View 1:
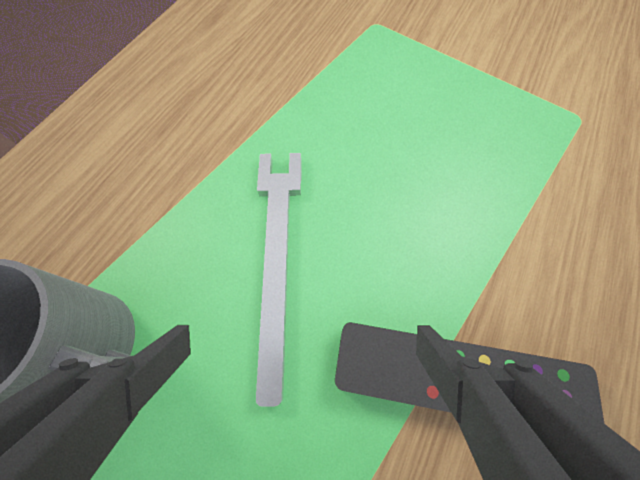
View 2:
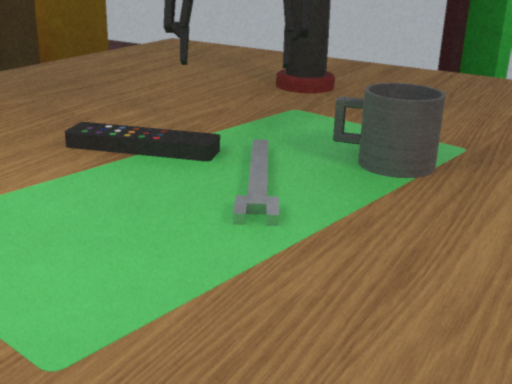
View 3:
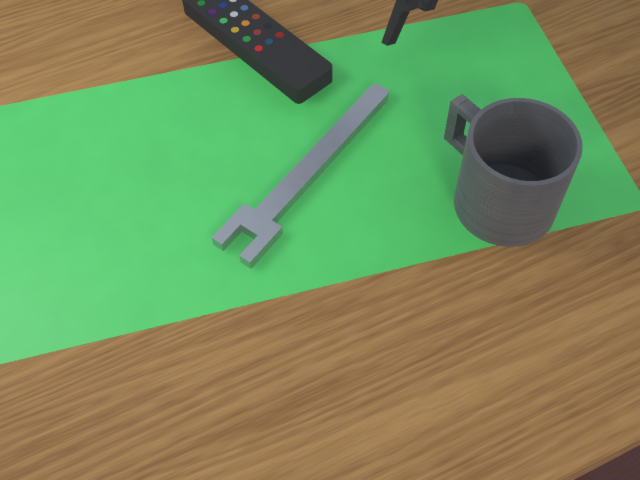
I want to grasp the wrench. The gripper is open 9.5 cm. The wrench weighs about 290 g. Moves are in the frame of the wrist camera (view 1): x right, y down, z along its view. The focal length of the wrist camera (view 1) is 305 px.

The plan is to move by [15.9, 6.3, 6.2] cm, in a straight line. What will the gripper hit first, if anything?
The remote

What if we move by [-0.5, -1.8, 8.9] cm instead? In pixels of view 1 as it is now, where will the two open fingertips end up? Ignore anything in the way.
[235, 273] and [369, 272]

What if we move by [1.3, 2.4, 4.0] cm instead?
[245, 358] and [417, 359]

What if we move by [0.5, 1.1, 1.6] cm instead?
[215, 353] and [417, 353]

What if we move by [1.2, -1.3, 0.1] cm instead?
[219, 308] and [445, 308]
